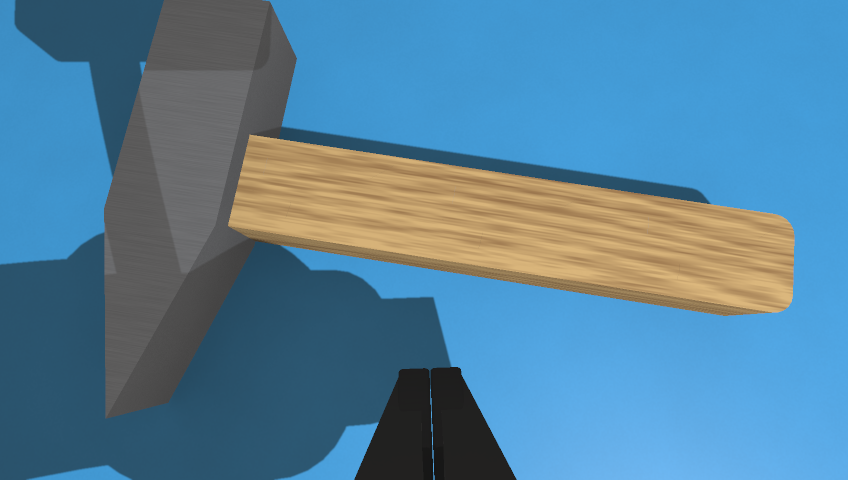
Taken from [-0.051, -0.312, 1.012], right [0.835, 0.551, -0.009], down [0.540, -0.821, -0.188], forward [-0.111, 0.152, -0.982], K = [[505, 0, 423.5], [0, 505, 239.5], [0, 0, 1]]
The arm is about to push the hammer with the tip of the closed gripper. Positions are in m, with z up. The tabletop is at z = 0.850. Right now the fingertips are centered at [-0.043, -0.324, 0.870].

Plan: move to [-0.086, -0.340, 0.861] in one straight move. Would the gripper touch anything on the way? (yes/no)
no

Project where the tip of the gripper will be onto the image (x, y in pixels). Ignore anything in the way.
[276, 348]

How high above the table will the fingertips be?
0.011 m

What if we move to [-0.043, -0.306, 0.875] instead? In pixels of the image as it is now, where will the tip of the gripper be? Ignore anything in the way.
[467, 332]
